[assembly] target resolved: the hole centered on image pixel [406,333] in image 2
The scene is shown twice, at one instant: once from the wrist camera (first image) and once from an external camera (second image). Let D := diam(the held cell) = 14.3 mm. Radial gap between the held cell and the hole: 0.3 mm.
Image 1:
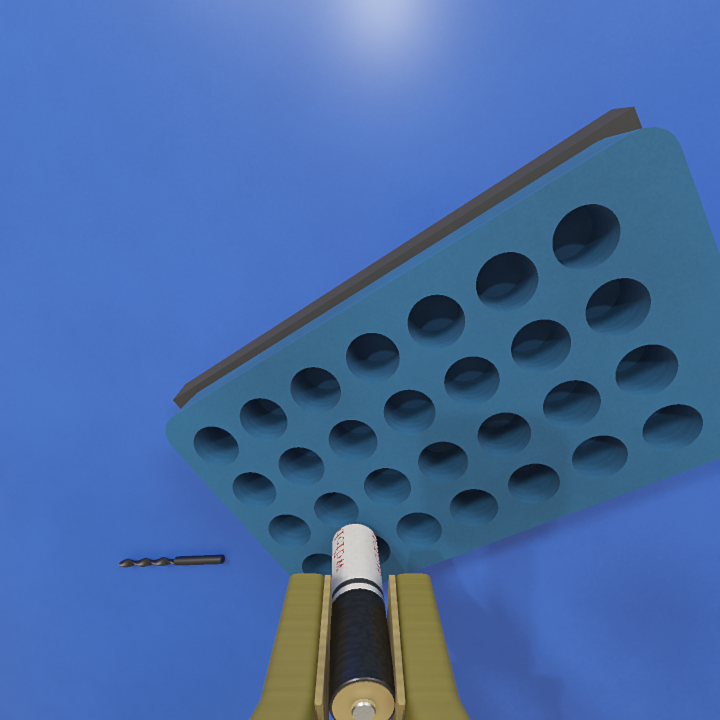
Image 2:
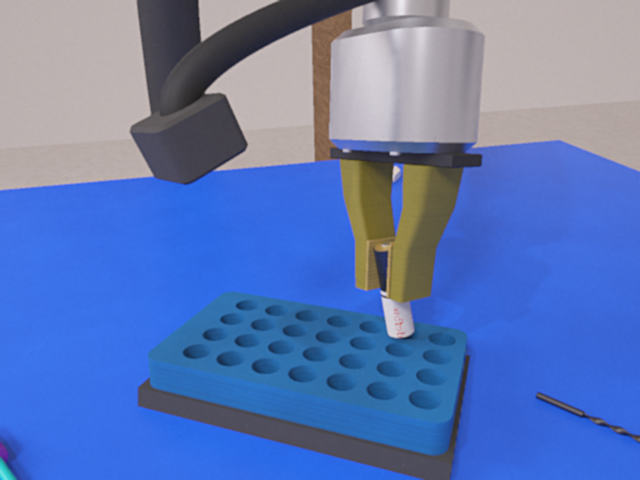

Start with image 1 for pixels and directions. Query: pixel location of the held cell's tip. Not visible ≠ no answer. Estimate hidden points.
(354, 542)

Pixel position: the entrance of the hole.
(368, 550)

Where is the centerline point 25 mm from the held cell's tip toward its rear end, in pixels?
(358, 606)

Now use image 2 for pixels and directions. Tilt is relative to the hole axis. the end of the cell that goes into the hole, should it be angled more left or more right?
left

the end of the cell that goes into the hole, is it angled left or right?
right

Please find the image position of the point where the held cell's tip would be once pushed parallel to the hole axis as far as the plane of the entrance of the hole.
(400, 340)

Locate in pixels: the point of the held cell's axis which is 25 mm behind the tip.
(394, 289)

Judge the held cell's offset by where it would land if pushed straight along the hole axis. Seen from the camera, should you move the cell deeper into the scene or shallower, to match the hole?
Deeper

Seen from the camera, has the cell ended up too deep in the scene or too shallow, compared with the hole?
Too shallow

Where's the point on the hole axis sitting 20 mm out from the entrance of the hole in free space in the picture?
(408, 300)

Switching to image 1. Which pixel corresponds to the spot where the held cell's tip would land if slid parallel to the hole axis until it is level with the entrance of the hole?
(356, 529)

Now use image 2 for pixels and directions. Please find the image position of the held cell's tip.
(401, 331)

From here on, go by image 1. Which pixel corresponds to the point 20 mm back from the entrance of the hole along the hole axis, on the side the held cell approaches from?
(362, 604)

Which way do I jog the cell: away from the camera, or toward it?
away

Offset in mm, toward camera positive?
8.5 mm

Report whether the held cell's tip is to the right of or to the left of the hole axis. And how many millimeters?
left, 5.0 mm
